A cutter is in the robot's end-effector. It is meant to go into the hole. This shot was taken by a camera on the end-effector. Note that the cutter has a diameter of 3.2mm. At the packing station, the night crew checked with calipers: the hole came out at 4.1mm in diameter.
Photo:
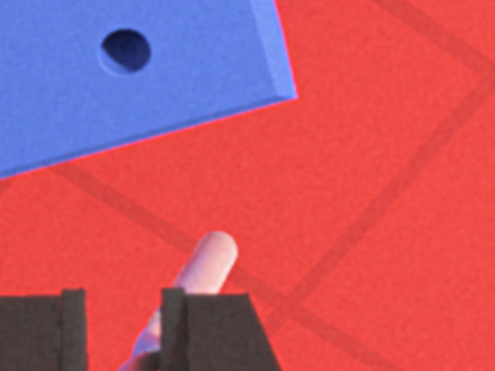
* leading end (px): [217, 249]
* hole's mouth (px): [124, 52]
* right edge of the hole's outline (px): [149, 50]
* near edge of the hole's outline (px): [122, 29]
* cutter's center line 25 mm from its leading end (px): [161, 345]
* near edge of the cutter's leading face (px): [217, 230]
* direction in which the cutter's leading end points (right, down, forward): [0.19, -0.26, 0.95]
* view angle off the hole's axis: 25 degrees
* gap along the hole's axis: 9.2 mm
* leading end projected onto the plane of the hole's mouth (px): [210, 193]
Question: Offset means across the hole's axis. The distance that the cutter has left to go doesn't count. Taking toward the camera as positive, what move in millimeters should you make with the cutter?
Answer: 13.7 mm
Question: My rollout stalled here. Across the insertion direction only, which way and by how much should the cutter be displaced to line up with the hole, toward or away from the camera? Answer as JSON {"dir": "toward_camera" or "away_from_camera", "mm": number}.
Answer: {"dir": "toward_camera", "mm": 13.7}
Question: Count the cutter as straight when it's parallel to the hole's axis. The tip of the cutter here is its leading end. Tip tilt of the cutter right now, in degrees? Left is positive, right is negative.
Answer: -11°
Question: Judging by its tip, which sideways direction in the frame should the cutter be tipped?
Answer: Left
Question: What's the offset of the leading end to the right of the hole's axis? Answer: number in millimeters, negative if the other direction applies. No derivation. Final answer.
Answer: 6.0
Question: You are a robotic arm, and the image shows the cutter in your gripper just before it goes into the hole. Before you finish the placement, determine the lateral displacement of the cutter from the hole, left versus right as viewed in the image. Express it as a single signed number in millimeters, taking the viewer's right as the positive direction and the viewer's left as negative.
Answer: +6.0 mm
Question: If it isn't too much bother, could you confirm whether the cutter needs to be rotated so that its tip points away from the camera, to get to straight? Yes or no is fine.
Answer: No
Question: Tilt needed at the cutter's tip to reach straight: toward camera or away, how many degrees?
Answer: Toward, 17°
